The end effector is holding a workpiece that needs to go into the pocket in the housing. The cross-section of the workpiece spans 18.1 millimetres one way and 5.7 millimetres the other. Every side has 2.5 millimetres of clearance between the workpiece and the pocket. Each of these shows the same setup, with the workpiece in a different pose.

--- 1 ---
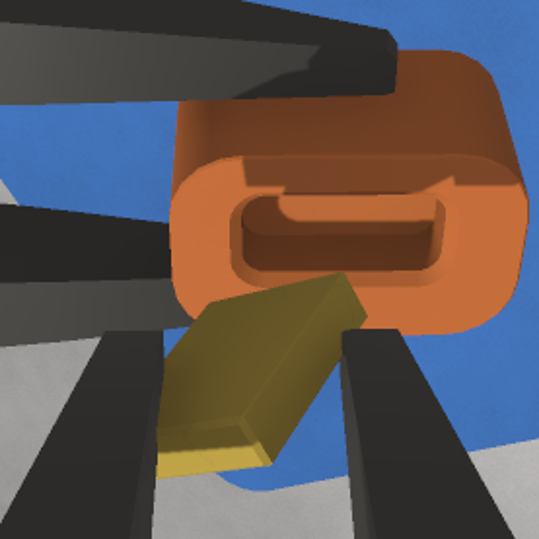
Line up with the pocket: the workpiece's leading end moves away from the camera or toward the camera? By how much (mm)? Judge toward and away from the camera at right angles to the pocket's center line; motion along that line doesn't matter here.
2.4 mm away
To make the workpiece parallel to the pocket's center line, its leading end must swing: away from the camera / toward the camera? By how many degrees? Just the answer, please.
3° toward
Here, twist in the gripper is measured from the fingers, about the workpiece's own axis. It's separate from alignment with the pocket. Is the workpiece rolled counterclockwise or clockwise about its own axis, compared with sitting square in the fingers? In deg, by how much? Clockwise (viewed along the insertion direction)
31° counterclockwise
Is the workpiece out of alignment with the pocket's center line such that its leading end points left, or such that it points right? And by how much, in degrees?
26° right
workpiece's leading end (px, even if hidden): (287, 307)
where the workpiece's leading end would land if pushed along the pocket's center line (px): (284, 228)

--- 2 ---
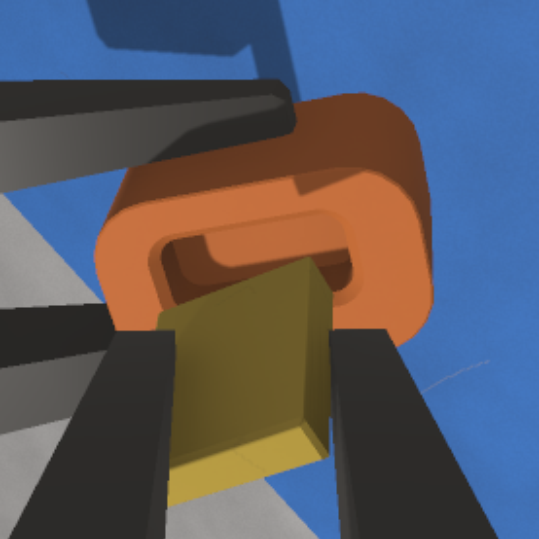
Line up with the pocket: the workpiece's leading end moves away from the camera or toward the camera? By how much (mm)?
7.9 mm away
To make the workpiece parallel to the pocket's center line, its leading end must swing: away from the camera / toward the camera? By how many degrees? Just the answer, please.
9° away
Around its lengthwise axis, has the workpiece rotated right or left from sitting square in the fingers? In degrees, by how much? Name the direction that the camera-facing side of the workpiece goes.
28° left
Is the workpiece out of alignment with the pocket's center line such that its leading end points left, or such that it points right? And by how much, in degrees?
4° left
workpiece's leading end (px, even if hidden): (245, 301)
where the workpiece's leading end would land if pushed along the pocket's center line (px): (263, 213)

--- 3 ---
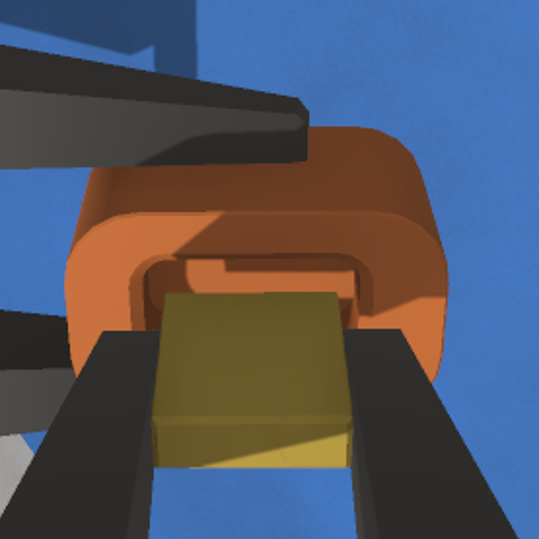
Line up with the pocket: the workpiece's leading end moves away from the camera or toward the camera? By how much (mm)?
0.0 mm
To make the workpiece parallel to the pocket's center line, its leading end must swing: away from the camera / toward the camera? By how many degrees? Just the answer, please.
0°
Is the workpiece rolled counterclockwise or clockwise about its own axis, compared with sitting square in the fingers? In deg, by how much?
0°
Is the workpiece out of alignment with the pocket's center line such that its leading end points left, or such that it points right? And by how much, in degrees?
0°
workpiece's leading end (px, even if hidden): (251, 313)
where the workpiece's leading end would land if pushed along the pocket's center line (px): (251, 310)
